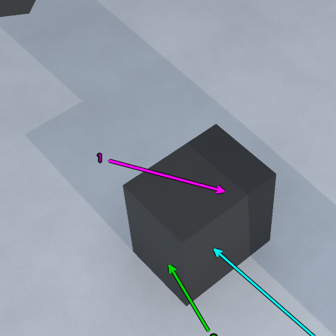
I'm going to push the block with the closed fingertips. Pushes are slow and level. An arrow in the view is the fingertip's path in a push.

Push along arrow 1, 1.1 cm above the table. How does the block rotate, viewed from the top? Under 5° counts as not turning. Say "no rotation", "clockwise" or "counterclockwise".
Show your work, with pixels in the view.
The push goes from (109, 160) to (223, 191).
In the view, it goes mostly right.
The center of mass is at (201, 214). Projected to the push's height, it's at (201, 232).
The push's line passes above the center of mass.
Pushing right, above the center of mass, turns it clockwise.
Answer: clockwise
